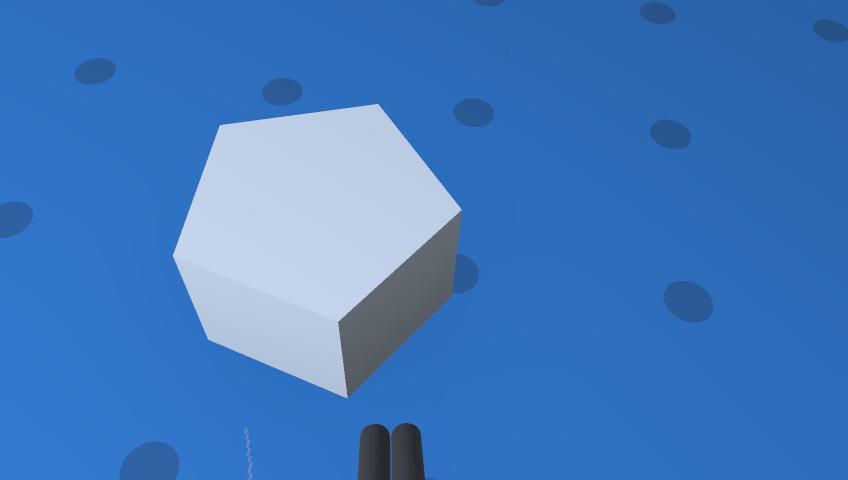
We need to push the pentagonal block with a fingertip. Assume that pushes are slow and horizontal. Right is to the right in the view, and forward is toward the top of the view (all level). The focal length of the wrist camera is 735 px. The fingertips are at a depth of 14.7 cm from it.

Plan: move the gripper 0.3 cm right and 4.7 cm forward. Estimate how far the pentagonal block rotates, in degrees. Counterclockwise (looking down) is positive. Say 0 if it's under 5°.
24
